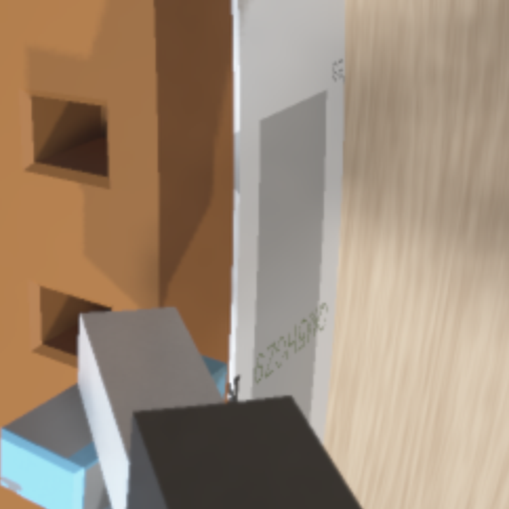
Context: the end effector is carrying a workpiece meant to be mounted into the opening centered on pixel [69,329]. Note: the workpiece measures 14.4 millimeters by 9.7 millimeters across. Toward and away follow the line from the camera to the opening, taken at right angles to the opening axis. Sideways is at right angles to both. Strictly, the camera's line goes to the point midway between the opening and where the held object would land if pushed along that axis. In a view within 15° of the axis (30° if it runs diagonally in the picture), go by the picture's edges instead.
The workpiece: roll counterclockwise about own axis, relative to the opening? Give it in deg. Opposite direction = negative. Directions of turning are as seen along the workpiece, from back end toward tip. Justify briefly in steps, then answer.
Across its tip, its midline runs from (156, 362) to (222, 386)
Matched to the opening, that would run from (156, 364) to (223, 384)
So it's rolled about 3° clockwise
Answer: -3
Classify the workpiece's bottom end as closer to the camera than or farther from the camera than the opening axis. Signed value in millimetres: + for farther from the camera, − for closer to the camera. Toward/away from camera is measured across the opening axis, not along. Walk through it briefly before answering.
Tip at (189, 374), opening at (69, 329)
Gap along the axis ≈ 10.1 mm
Pushed straight in, it lands at (223, 350)
Its miss has a component of 119.6 px closer to the camera
Scale that way ≈ 4.1 px/mm
Offset = 119.6 / 4.1 = 29.2 mm
Answer: -29.2
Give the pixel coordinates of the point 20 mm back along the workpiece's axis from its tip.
(112, 428)
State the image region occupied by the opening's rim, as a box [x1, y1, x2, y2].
[34, 288, 106, 371]
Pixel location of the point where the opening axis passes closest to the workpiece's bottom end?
(33, 349)
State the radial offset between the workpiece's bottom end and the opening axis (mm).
34.1
